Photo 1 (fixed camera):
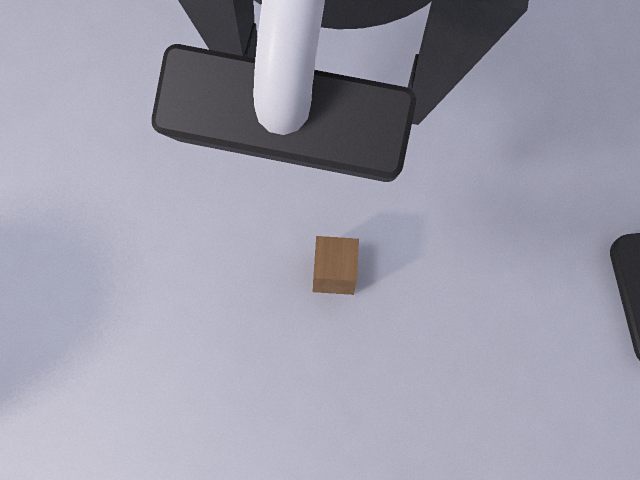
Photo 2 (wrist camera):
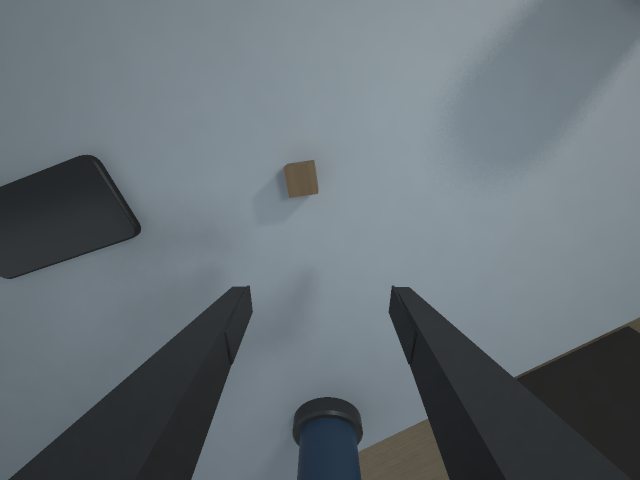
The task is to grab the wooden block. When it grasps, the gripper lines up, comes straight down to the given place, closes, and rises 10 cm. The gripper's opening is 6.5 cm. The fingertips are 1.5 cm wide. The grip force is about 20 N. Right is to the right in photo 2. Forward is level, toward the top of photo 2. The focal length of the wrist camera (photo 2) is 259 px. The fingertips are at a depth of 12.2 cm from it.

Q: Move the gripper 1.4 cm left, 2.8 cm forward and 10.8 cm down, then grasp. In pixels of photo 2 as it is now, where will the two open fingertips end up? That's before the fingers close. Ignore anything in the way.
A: (264, 192) and (343, 192)

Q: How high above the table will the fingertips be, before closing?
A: 2.0 cm

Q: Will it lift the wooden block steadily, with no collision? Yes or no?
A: Yes
